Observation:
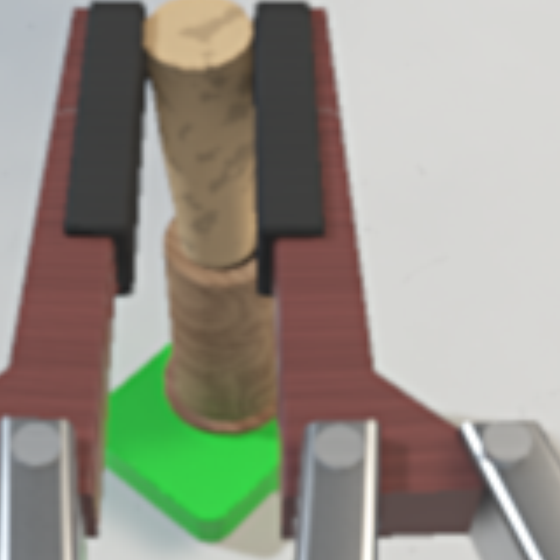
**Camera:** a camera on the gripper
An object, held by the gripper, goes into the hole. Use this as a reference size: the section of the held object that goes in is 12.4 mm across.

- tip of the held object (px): (218, 238)
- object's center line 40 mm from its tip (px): (197, 30)
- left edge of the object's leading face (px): (181, 240)
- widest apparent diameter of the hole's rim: 81 px
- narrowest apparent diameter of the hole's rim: 62 px
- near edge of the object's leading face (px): (219, 267)
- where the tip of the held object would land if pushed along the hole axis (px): (222, 348)
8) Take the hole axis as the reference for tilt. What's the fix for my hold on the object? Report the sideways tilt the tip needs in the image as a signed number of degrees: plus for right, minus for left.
-2°
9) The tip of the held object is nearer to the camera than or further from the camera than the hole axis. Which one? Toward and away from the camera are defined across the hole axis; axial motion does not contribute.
nearer
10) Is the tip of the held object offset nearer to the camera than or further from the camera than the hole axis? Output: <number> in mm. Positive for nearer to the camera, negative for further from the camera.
22.0
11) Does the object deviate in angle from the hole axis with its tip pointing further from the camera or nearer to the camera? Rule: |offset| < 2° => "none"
none
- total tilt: 2°
